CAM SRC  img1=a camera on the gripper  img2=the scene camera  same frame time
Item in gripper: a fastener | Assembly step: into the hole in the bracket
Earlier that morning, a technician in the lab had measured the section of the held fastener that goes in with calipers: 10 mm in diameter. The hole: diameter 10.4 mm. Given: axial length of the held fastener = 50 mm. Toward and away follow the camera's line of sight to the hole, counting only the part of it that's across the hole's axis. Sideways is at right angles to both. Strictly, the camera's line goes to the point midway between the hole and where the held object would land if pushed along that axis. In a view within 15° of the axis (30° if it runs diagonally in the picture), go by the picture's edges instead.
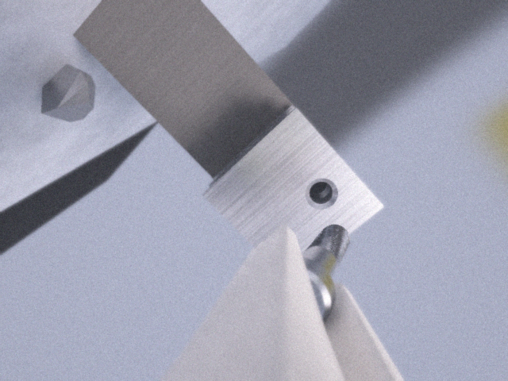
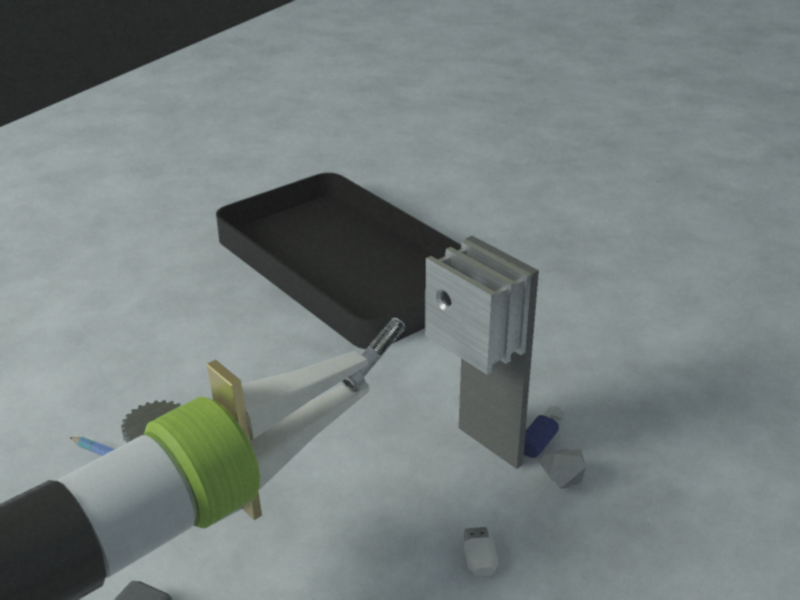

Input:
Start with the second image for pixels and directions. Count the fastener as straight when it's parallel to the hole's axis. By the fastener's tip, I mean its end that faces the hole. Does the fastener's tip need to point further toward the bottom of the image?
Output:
Yes
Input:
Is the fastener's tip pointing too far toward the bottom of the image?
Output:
No
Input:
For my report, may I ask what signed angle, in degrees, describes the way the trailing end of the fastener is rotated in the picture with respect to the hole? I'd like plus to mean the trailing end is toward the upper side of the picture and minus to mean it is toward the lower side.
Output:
-21°
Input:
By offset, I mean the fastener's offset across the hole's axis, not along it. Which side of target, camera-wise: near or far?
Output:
Near.
